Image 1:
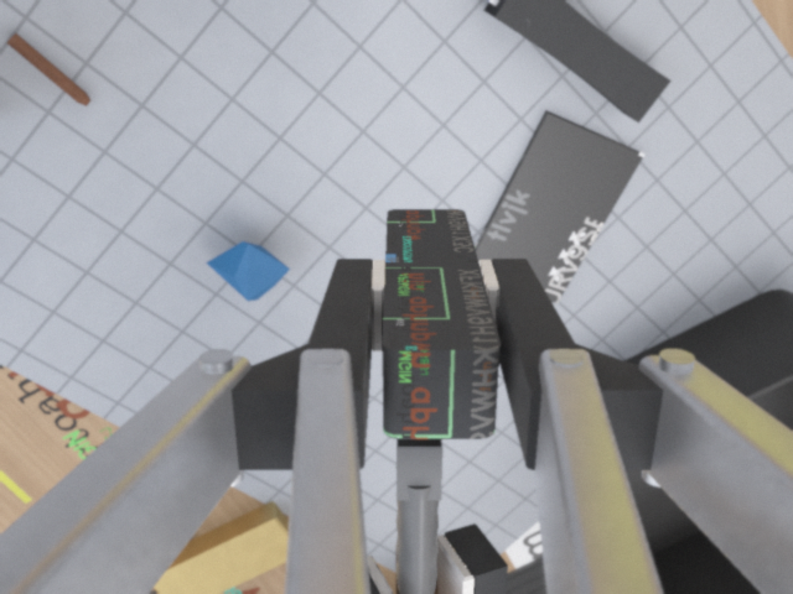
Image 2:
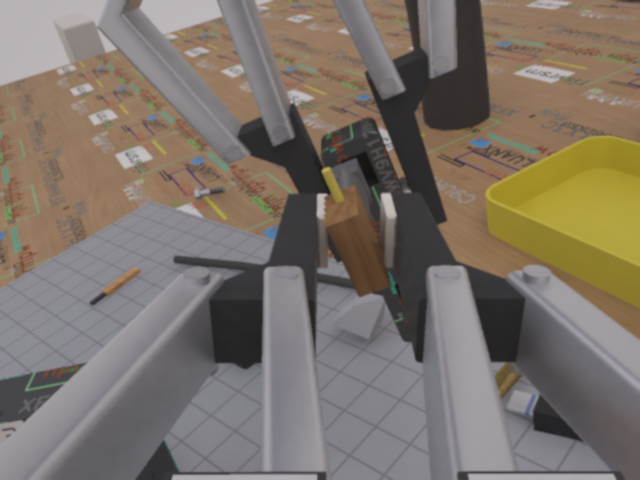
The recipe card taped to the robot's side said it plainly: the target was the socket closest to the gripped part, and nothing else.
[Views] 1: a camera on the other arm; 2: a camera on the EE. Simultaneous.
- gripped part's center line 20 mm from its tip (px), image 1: (417, 524)
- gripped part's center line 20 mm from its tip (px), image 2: (353, 205)
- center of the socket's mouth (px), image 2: (360, 172)
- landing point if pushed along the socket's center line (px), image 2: (349, 173)
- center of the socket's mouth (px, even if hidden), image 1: (435, 406)
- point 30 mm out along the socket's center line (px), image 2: (366, 213)
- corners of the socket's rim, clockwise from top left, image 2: (340, 161), (366, 151), (379, 183), (354, 193)
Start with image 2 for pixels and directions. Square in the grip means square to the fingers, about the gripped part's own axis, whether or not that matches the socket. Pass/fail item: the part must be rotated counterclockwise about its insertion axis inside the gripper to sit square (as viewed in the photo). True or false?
False
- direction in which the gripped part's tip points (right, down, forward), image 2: [0.01, -0.43, 0.90]
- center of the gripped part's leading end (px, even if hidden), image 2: (350, 178)
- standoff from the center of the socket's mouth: 4.1 mm
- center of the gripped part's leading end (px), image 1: (418, 429)
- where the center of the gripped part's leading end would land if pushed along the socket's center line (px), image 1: (419, 409)
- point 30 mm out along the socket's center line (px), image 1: (432, 546)
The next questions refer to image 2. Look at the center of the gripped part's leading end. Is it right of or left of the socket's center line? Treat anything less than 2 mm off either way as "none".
left
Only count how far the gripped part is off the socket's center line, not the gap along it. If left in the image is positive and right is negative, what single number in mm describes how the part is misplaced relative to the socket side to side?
+3.0 mm
